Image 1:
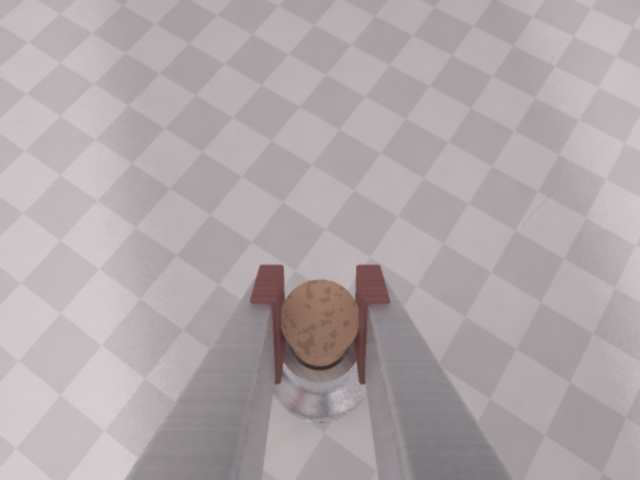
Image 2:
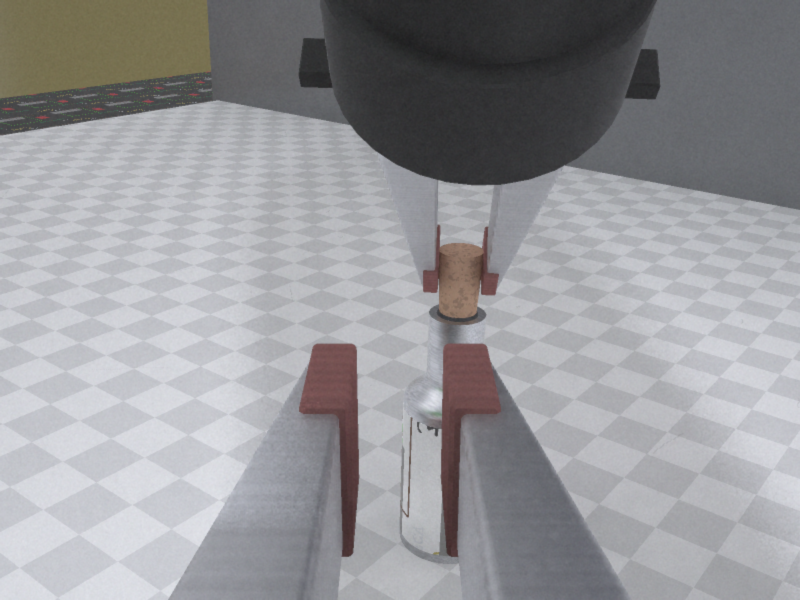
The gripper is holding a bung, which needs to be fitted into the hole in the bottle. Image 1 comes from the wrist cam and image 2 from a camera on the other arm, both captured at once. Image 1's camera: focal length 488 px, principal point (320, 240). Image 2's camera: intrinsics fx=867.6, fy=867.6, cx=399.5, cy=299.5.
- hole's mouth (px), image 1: (319, 338)
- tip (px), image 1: (319, 337)
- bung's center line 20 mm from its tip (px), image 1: (319, 321)
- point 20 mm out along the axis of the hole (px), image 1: (319, 323)
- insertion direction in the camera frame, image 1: [0.00, 0.36, 0.93]
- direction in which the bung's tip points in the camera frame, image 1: [0.00, 0.36, 0.93]
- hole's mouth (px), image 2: (457, 313)
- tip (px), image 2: (457, 310)
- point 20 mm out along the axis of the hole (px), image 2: (460, 263)
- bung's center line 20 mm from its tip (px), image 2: (460, 260)
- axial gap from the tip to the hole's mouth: 1 mm
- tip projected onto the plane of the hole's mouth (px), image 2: (457, 313)
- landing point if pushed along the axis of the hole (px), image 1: (319, 338)
